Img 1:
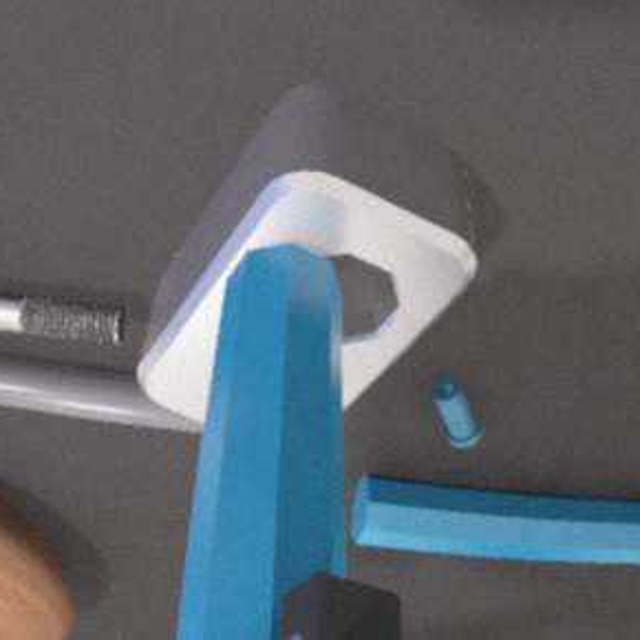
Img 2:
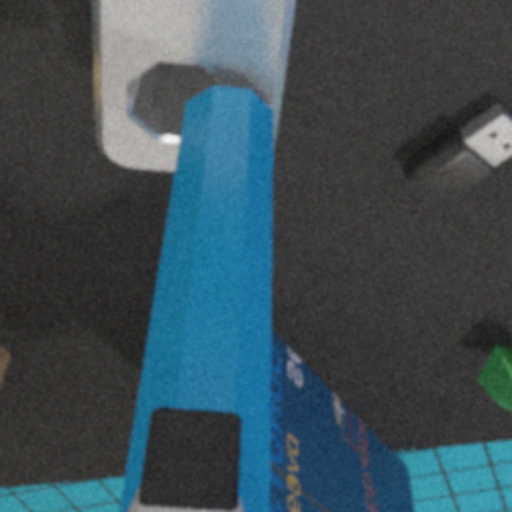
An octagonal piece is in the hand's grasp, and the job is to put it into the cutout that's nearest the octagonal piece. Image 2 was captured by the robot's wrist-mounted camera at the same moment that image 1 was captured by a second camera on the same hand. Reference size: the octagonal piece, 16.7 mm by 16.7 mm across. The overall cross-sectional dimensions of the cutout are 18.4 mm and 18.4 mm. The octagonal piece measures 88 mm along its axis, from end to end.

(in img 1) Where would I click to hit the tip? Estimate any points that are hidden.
(283, 287)
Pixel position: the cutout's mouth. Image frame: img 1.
(338, 301)
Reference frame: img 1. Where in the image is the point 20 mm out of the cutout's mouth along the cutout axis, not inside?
(334, 398)
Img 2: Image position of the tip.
(228, 119)
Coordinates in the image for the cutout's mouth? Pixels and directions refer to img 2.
(177, 104)
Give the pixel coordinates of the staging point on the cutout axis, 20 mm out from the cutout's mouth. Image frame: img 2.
(163, 181)
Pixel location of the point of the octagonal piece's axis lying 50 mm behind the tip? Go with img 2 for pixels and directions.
(204, 397)
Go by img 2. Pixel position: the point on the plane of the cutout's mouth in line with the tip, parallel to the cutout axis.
(229, 110)
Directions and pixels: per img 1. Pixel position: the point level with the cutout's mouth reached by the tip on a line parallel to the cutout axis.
(284, 275)
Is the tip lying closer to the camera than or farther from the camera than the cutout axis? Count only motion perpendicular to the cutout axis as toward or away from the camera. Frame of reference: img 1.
Closer
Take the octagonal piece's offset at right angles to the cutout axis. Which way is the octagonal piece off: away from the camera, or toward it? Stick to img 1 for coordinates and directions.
toward
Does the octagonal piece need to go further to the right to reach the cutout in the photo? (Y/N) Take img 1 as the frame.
Y
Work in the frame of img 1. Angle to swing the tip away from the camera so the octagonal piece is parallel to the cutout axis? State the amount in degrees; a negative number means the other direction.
-4
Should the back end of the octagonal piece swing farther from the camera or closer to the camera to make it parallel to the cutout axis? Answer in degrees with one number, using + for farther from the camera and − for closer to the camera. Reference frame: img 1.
4
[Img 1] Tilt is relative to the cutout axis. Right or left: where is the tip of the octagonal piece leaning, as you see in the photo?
left
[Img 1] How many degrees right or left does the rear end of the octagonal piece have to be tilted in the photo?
2° left.
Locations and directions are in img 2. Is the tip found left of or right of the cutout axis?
Right
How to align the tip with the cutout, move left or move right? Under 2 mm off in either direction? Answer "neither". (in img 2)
Left
